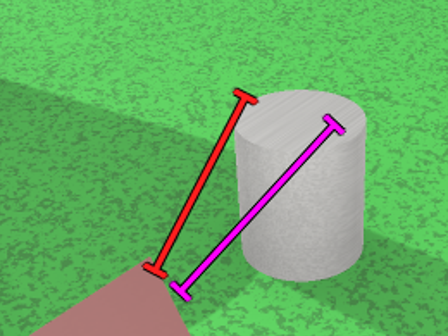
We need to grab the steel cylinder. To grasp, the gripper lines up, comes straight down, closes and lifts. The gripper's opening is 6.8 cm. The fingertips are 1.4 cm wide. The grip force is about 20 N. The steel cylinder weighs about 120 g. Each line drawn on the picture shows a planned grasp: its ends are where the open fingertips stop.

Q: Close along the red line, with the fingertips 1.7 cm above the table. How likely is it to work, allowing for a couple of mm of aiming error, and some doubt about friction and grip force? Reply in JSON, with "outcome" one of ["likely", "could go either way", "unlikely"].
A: {"outcome": "unlikely"}
